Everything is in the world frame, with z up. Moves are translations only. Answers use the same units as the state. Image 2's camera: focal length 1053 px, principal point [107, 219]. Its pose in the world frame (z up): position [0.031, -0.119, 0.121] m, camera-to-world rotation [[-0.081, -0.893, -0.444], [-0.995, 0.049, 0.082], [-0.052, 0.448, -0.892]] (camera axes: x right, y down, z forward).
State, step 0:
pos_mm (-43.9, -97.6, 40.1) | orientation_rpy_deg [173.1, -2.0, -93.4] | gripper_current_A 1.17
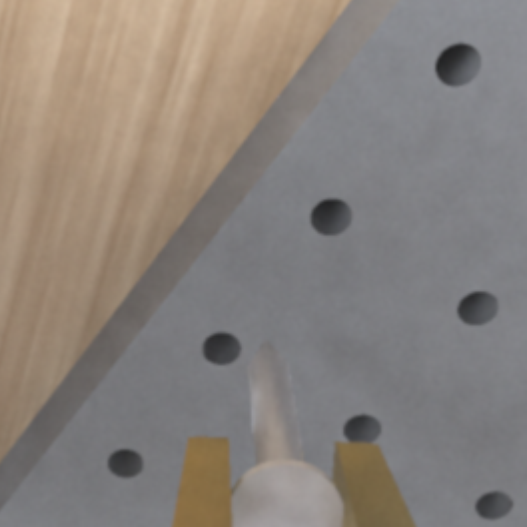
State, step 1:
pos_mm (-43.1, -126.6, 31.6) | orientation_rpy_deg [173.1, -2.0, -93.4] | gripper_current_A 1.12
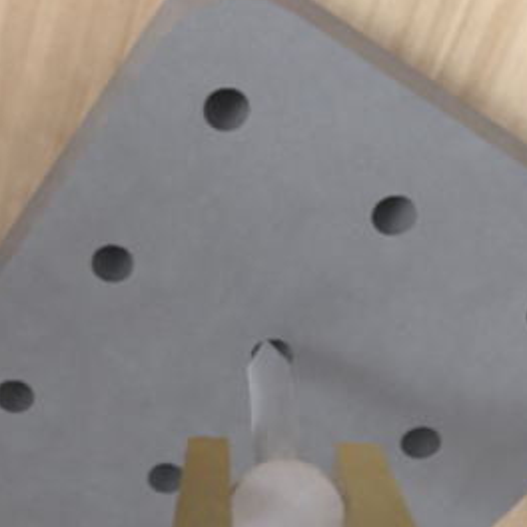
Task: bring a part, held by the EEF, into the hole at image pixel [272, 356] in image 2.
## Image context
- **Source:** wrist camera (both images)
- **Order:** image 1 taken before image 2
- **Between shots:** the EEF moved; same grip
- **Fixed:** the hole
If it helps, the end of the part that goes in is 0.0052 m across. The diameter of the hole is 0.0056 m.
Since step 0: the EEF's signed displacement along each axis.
(0.8, -29.0, -8.5)
